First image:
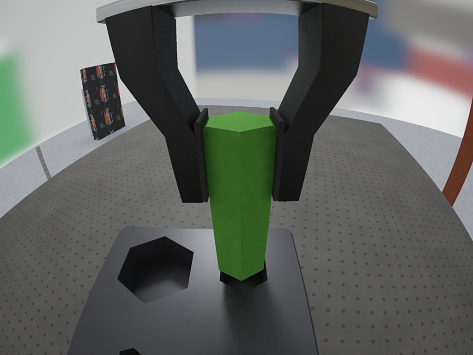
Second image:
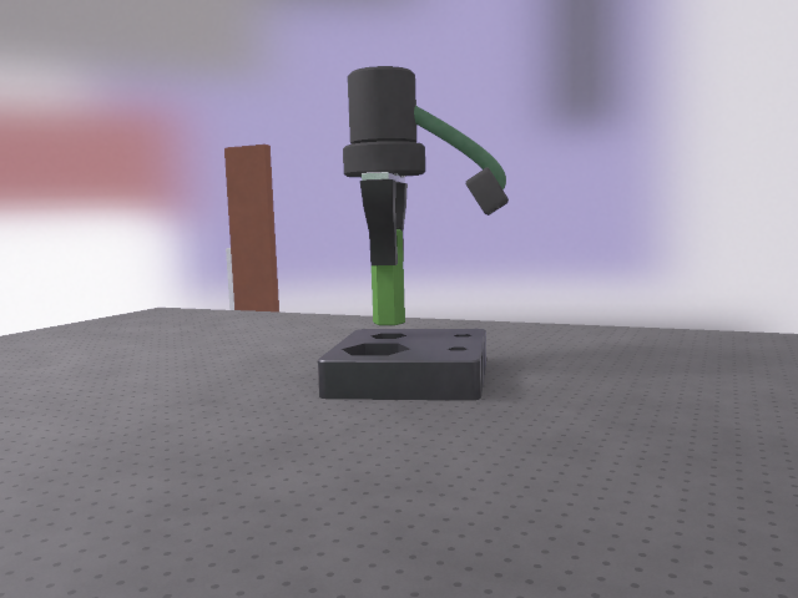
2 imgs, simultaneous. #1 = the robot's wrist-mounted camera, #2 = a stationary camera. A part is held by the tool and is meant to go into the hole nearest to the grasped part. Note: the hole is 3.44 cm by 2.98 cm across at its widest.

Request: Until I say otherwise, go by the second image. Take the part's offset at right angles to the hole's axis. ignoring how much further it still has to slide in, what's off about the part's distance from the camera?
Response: it's too close
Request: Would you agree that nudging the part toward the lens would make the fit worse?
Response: Yes
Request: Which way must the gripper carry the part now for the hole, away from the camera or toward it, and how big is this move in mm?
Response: Away from the camera, 1.7 mm.
